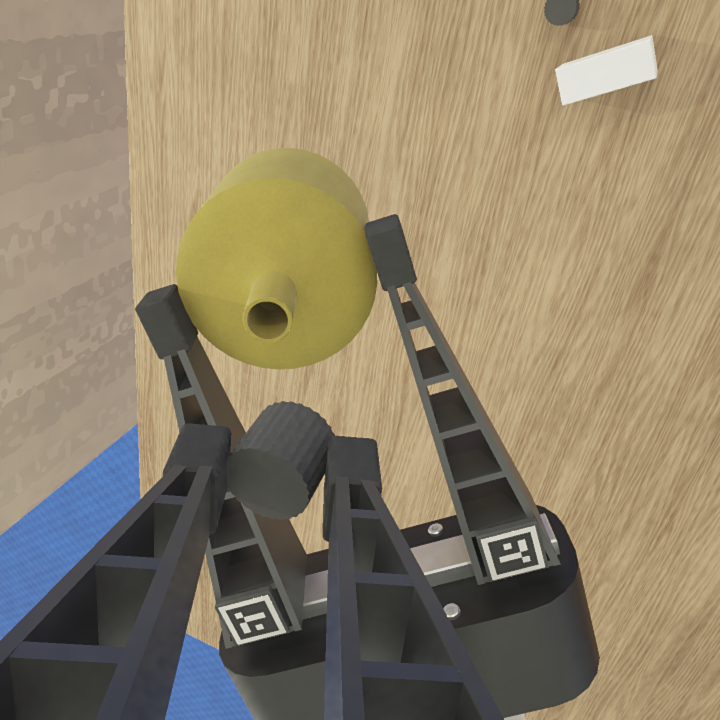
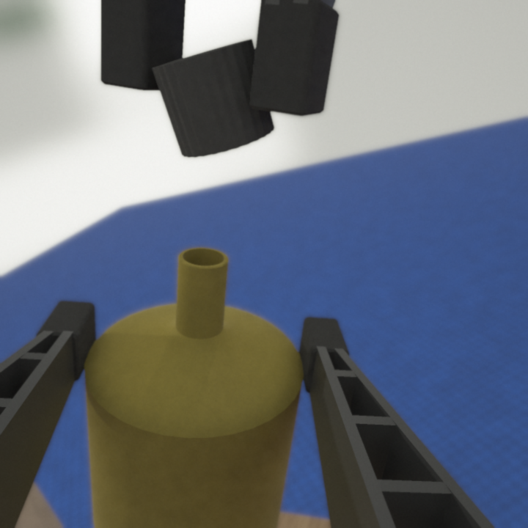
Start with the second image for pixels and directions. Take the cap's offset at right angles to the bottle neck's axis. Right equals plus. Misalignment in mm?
3.2 mm
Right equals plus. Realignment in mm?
-3.2 mm
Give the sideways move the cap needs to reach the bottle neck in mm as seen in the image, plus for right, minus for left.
-3.2 mm
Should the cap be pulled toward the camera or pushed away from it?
pushed
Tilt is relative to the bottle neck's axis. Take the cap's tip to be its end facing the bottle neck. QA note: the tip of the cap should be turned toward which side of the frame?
Left
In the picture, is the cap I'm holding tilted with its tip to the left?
No
